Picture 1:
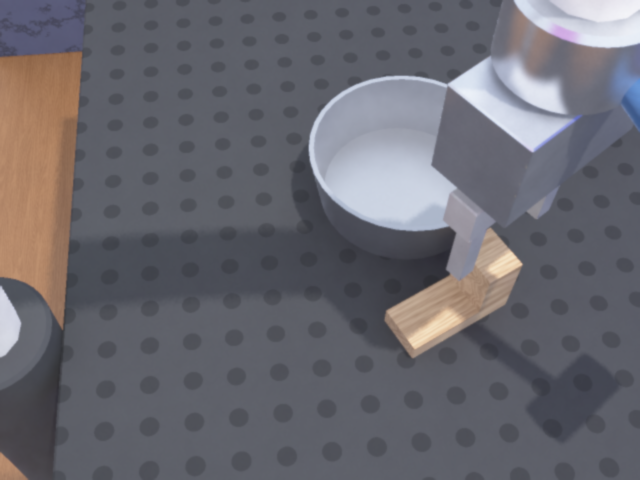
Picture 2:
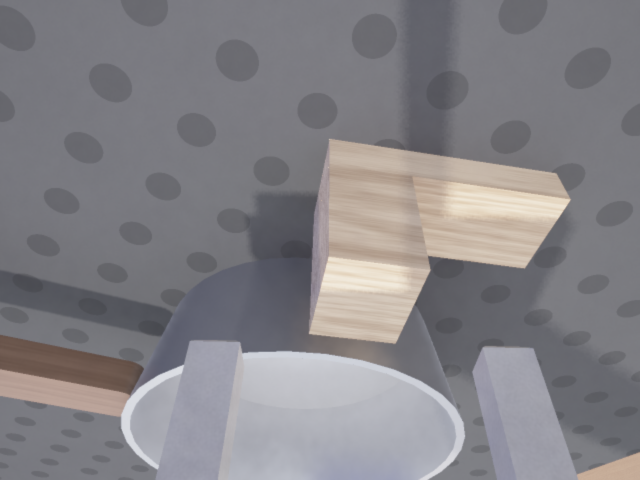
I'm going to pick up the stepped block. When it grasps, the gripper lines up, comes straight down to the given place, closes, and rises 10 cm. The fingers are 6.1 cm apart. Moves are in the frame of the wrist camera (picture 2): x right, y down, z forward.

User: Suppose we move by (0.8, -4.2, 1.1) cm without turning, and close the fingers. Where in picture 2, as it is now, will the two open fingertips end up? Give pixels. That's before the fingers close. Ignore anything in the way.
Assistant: (277, 195) and (492, 199)

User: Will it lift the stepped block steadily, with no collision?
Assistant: No.
